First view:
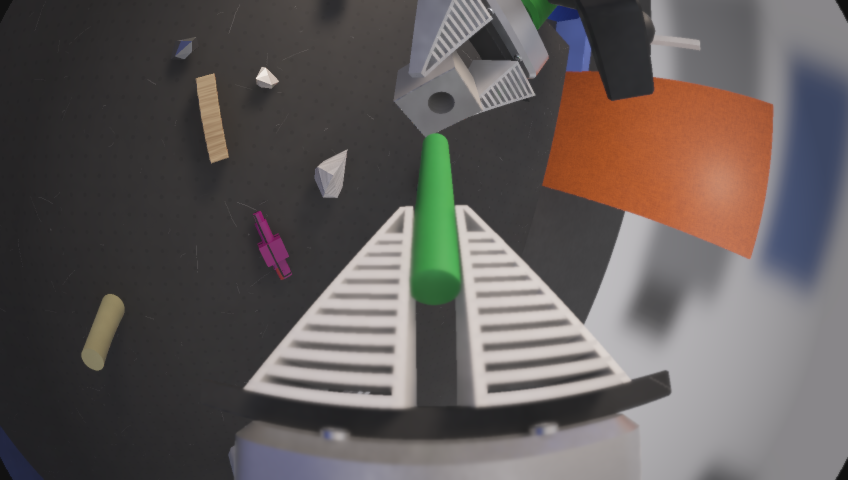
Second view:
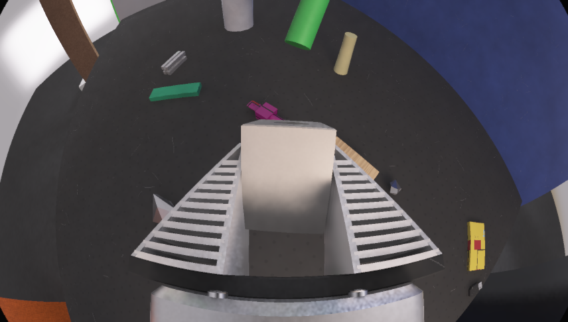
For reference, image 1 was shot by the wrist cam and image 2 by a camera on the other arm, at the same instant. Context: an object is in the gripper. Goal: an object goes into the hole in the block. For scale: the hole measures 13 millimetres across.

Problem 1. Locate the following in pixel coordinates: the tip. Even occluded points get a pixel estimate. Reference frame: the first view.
(435, 145)
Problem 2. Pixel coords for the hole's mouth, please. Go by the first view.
(441, 103)
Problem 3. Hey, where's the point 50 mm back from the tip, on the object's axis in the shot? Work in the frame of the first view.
(434, 213)
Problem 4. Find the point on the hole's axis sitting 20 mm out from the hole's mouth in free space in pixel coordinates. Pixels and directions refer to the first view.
(443, 126)
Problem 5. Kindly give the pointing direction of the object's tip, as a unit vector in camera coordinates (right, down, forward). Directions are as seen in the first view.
[0.04, -0.63, 0.78]
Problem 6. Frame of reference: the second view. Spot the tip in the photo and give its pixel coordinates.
(297, 45)
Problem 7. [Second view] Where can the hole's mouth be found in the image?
(291, 123)
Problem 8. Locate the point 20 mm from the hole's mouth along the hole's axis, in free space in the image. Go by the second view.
(294, 69)
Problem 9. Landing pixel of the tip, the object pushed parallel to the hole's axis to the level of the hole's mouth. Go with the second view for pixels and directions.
(293, 122)
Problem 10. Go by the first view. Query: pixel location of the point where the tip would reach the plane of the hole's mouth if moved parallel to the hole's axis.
(433, 105)
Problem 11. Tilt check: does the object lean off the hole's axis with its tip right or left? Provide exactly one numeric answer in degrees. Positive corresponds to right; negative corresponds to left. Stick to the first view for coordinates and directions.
1
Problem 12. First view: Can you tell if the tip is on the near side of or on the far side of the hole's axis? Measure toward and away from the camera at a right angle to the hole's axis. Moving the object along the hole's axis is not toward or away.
Far side
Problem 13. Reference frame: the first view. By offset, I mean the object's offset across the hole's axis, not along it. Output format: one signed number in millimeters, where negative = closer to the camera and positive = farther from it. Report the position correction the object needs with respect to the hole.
-1.1
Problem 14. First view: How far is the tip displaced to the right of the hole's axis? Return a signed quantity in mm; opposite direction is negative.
-3.9
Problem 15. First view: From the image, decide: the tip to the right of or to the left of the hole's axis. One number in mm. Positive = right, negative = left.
-3.9
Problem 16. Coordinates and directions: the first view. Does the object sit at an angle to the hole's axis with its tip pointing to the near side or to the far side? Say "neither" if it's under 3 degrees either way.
Far side
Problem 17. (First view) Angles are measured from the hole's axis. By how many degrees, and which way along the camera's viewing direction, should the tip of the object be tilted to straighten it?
19° toward the camera
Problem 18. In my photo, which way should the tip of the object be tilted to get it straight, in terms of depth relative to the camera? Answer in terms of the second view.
Toward the camera
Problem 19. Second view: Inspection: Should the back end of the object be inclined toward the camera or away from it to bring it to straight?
The back end should be inclined 9° away from the camera.
